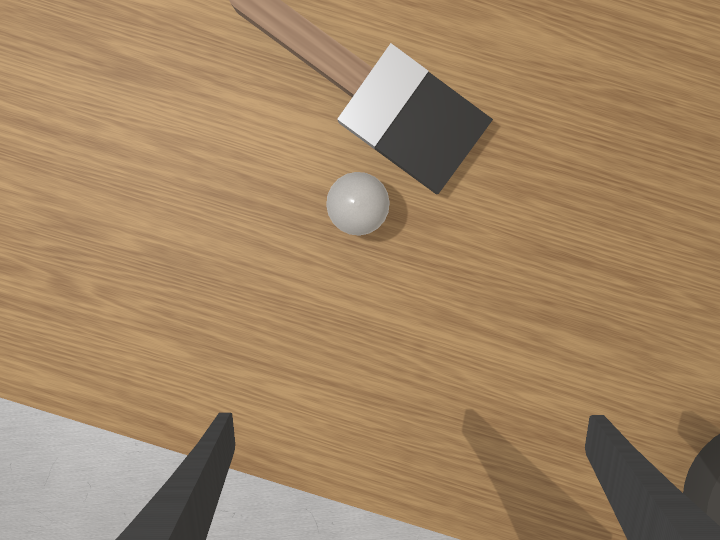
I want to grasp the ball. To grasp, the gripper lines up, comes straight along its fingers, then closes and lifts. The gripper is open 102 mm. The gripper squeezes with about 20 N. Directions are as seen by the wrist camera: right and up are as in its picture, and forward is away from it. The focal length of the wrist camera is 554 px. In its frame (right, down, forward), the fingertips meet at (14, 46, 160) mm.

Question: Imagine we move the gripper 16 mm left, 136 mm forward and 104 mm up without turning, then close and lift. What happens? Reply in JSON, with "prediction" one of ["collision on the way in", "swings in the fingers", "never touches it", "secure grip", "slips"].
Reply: {"prediction": "never touches it"}
